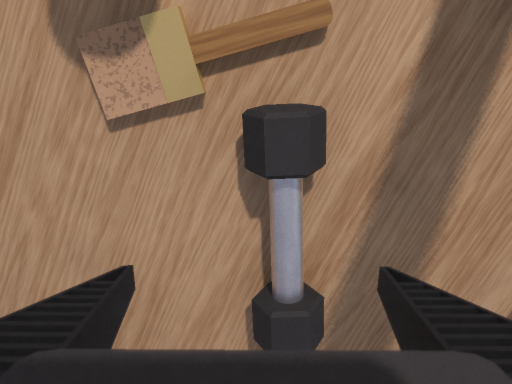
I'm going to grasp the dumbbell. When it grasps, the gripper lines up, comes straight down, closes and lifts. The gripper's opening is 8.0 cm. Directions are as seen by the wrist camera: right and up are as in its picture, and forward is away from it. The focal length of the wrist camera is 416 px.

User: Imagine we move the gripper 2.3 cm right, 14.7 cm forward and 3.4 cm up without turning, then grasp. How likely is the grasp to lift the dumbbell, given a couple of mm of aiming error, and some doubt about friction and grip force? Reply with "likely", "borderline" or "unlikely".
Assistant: unlikely
